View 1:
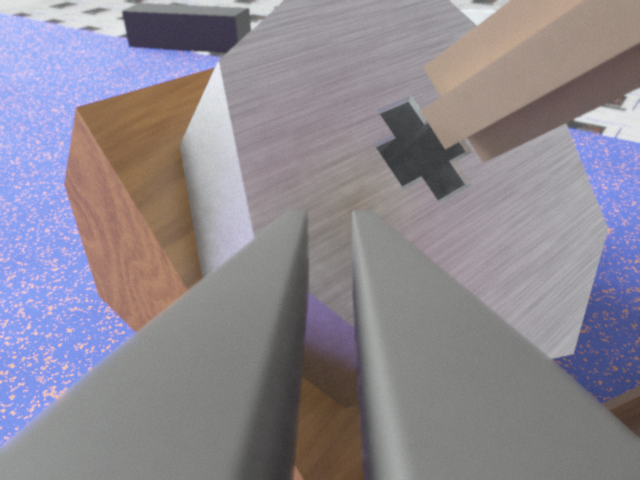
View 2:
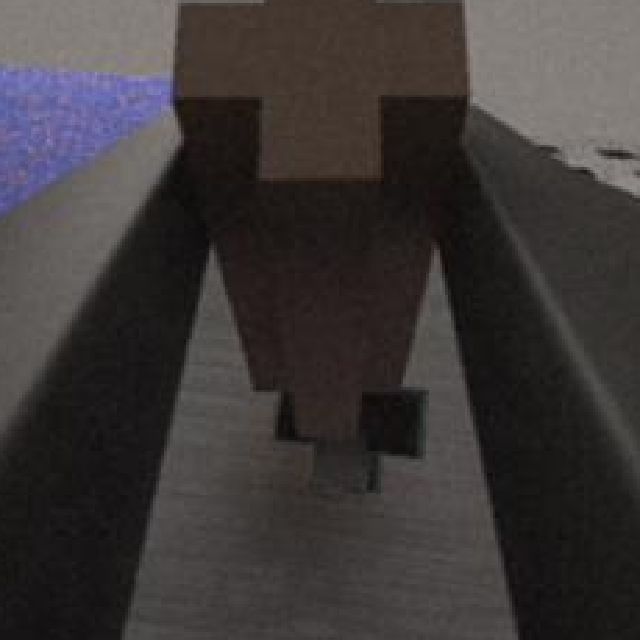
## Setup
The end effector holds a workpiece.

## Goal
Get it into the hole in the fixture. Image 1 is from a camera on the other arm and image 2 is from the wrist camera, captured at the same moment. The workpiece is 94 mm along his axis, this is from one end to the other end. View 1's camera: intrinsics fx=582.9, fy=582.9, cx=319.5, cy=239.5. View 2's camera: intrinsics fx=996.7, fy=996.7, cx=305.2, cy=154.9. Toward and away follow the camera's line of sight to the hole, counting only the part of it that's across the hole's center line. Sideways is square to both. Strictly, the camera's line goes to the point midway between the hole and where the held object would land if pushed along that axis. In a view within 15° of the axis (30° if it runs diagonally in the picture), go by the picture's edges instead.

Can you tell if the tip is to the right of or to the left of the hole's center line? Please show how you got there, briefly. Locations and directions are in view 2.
Tip at [327, 364], hole at [349, 414]
Gap along the axis ≈ 20.6 mm
Pushed straight in, it lands at [321, 410]
Its miss has a component of 28.4 px left
Scale that way ≈ 5.52 px/mm
Offset = 28.4 / 5.52 = 5.1 mm
Final answer: left

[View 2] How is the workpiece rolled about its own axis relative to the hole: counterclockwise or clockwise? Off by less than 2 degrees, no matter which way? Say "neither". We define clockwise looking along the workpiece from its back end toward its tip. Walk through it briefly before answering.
Across its tip, its midline runs from [255, 364] to [399, 364]
Matched to the hole, that would run from [256, 356] to [399, 372]
So it's rolled about 6° counterclockwise
Final answer: counterclockwise

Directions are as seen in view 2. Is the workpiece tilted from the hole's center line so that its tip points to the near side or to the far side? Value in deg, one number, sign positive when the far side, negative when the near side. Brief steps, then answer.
Tip at [327, 364]
50 mm back along its center line: [324, 250]
If it were straight, that would be at [349, 199]
The difference has a component of 51.5 px to the near side
At about 6.97 px/mm, that's 51.5 / 6.97 = 7.4 mm
Its back end leans asin(7.4 / 50) = 9° that way, so its tip points to the far side
Final answer: 9

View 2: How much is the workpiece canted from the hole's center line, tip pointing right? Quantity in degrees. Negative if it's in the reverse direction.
2
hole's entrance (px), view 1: [425, 147]
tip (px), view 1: [465, 106]
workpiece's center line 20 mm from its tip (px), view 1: [539, 61]
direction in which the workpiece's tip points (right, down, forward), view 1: [-0.47, 0.23, 0.85]
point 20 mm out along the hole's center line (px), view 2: [358, 369]
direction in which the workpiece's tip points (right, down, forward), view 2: [0.03, 0.46, 0.89]
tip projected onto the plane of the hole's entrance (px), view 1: [411, 154]

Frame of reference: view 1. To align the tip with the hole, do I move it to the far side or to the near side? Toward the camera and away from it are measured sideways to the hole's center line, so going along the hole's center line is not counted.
far side

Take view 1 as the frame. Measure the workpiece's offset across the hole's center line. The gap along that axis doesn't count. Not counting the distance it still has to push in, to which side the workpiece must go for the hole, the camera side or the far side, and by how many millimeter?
To the far side, 5.1 mm.
